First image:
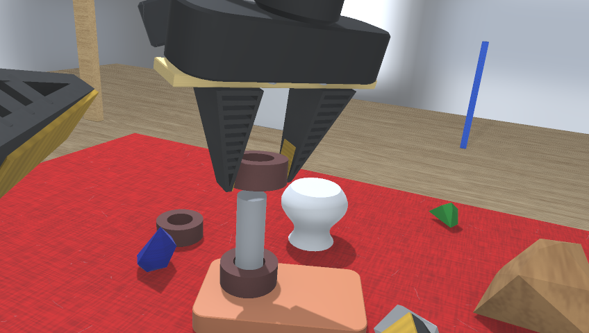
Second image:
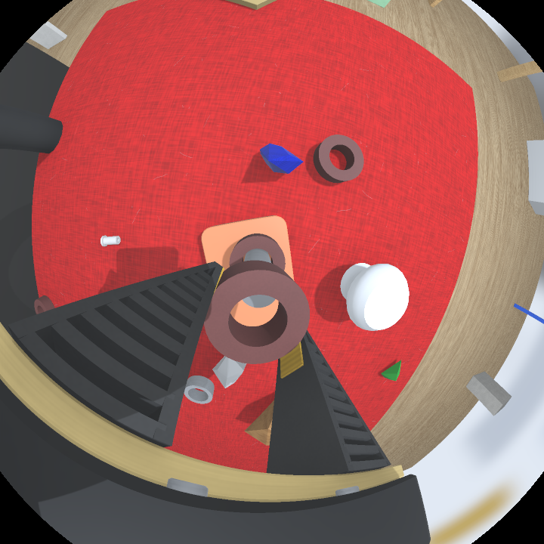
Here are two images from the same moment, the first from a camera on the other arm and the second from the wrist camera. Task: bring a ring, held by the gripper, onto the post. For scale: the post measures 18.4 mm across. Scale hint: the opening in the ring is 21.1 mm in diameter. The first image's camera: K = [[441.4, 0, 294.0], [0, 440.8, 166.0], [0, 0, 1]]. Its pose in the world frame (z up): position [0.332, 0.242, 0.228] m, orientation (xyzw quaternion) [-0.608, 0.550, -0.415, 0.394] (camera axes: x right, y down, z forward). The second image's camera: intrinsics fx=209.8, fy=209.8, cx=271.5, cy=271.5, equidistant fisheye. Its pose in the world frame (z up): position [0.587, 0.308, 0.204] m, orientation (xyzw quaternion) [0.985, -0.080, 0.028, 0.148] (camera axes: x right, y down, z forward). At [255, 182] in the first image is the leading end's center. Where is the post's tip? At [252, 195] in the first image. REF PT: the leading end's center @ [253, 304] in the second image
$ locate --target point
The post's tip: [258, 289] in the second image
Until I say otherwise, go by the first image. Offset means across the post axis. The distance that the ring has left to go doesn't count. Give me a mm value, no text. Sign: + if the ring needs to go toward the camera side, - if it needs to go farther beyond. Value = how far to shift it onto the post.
-3

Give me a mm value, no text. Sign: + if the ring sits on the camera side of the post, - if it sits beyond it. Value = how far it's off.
3

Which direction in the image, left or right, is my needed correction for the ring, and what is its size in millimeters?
Left, 2 mm

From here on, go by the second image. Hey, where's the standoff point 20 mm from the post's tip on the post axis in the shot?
[259, 309]

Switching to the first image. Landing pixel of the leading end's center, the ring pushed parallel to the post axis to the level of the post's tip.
[255, 197]

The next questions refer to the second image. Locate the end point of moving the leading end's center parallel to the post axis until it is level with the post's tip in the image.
[253, 295]

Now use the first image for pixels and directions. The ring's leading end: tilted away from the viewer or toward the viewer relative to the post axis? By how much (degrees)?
Toward, 6 degrees

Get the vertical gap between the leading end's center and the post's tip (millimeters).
10 mm

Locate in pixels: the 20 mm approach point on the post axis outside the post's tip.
[253, 165]

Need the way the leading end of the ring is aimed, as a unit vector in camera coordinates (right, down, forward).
[-0.07, 0.97, 0.24]

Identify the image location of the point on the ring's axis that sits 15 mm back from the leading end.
[256, 158]
